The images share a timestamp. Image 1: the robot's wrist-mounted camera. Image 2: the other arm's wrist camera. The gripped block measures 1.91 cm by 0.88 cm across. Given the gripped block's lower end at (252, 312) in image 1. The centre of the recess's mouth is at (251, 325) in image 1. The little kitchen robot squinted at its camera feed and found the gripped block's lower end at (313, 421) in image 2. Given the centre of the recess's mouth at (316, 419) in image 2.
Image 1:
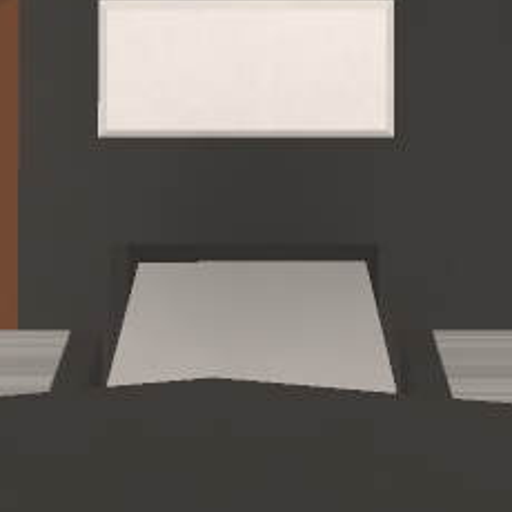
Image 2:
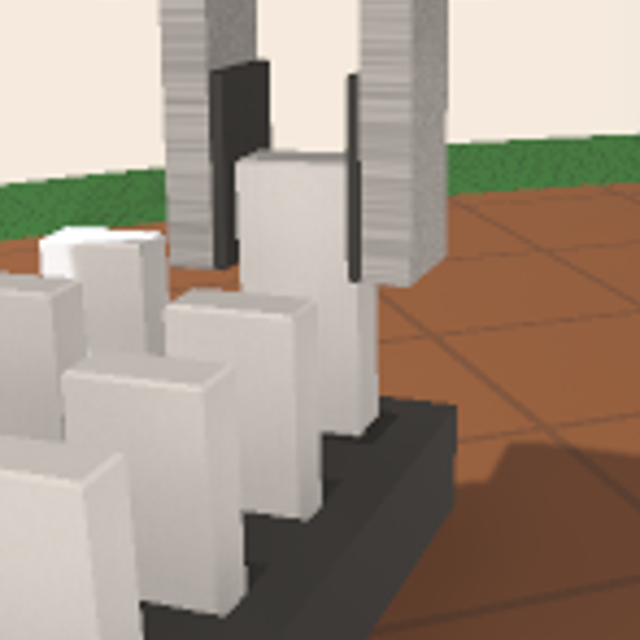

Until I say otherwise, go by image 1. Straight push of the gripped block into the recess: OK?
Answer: Yes. It's lined up and straight, so guide it straight in.
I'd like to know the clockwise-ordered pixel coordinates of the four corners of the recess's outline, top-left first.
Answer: (110, 244), (392, 244), (393, 407), (109, 407)
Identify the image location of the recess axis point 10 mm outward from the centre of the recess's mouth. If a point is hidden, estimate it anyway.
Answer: (249, 375)
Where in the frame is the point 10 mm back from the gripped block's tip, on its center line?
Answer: (251, 360)
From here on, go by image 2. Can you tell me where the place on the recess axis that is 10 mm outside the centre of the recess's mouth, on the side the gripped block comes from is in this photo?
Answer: (315, 361)
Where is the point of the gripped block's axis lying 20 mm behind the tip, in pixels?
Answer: (309, 302)
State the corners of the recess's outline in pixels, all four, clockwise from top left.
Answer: (231, 426), (264, 396), (400, 413), (372, 445)
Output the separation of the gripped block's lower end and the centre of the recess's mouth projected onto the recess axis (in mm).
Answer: 0.2
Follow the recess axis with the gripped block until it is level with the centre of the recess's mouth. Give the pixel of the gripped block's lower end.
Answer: (313, 422)
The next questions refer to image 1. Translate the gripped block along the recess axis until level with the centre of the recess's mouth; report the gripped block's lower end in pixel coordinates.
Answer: (252, 311)
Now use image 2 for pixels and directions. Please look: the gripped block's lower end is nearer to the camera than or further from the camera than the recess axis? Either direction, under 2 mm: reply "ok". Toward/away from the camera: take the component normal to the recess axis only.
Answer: ok
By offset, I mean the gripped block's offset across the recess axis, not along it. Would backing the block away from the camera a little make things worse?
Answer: No
